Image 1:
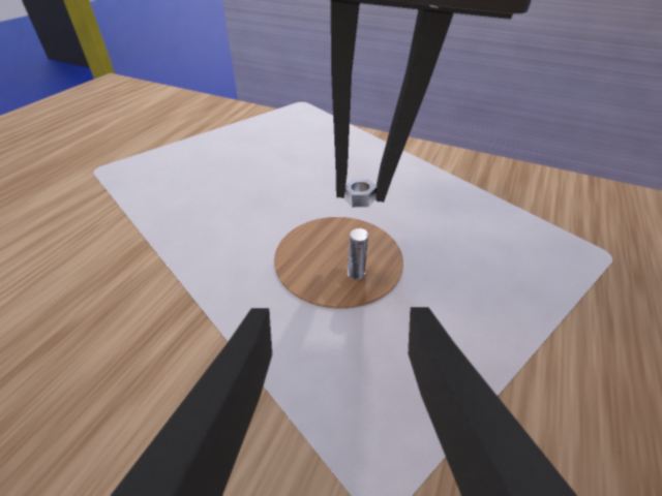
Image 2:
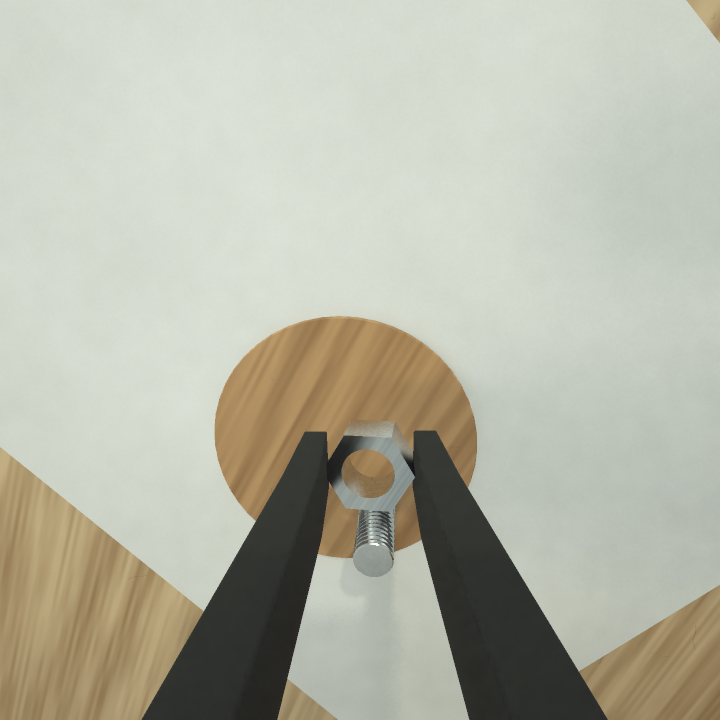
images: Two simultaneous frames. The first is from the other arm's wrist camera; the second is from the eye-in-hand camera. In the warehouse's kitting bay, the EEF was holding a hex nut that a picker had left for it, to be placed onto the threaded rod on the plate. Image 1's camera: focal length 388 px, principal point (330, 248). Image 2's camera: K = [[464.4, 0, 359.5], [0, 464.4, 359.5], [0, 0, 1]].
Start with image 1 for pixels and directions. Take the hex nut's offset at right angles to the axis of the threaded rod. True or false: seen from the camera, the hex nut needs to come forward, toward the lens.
True

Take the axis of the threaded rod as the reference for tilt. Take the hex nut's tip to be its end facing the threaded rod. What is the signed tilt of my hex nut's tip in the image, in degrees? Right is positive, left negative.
4°

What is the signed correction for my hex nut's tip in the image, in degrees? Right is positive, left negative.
-4°
